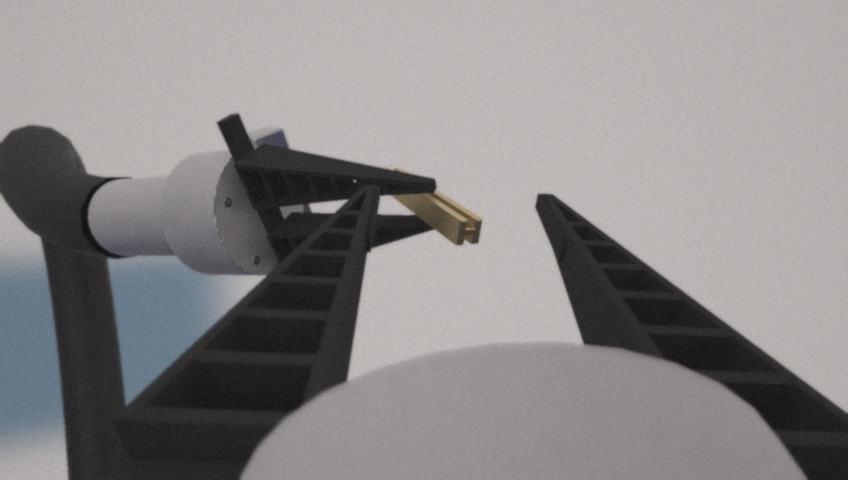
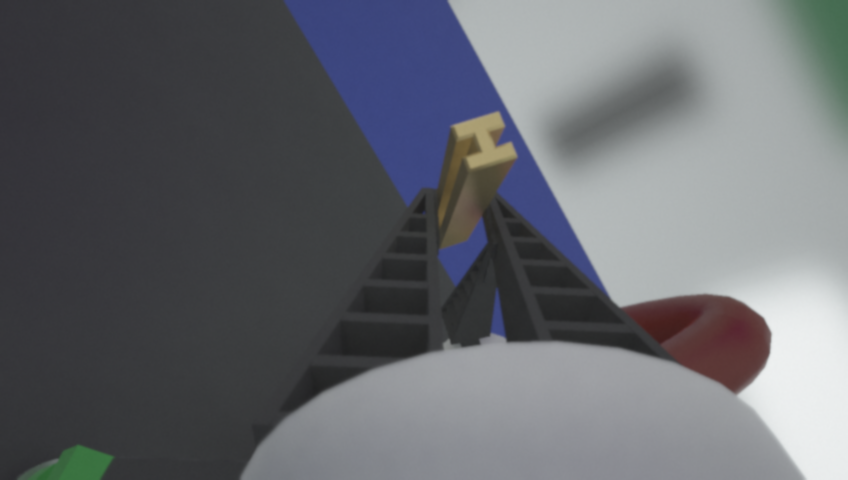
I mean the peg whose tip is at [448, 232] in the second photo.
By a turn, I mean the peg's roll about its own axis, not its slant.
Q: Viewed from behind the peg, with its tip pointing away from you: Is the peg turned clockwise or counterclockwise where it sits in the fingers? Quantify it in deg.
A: Counterclockwise, 21°
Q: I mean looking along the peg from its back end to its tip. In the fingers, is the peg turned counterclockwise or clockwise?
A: Counterclockwise
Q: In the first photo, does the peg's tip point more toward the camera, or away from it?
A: Toward
